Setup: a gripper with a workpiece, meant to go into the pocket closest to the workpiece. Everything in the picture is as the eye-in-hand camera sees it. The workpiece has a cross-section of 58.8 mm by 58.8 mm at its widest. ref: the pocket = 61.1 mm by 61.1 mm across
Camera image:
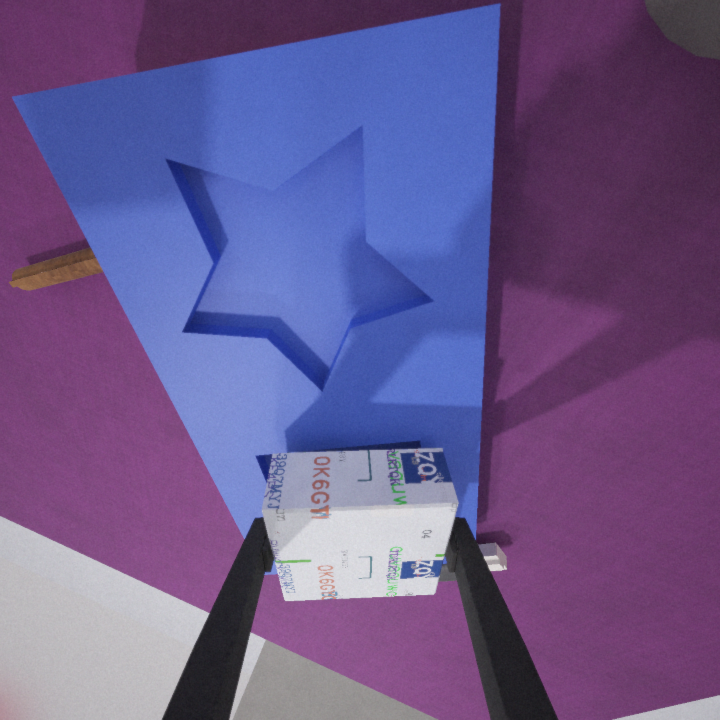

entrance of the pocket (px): (349, 501)
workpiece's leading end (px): (358, 500)
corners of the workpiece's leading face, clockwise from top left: (275, 453), (439, 448), (423, 537), (292, 542)
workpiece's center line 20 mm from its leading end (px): (360, 550)
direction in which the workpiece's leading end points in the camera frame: [-0.04, -0.57, 0.82]
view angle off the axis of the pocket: 53°
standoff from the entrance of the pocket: 3 mm
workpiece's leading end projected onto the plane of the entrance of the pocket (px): (358, 493)
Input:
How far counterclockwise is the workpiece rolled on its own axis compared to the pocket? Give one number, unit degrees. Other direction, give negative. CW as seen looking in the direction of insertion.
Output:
-8
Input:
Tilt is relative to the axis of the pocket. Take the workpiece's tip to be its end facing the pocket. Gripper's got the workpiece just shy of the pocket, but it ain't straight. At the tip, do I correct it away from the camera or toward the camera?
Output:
Away
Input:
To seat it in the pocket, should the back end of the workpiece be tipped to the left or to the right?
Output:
left
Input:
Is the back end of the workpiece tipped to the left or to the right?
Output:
right
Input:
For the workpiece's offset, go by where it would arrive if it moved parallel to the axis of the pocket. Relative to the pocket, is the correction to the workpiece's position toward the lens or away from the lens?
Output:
Away from the lens
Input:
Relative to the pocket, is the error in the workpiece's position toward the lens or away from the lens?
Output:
Toward the lens
